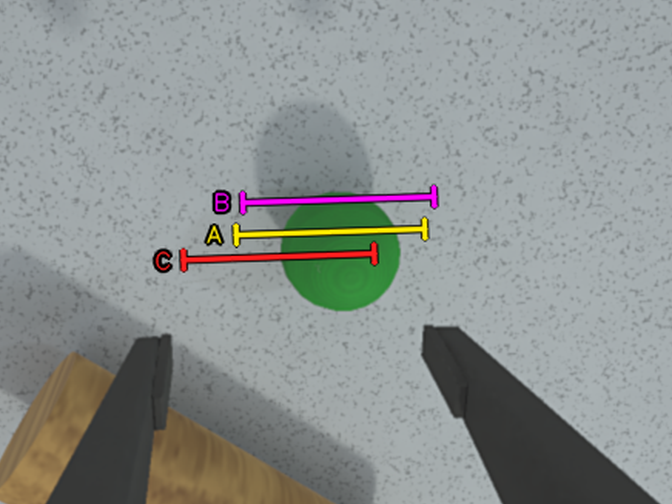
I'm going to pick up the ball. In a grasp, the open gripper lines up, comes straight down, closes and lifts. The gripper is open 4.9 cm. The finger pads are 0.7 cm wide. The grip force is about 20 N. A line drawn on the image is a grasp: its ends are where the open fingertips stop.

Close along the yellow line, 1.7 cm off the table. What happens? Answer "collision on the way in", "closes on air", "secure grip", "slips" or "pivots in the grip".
secure grip
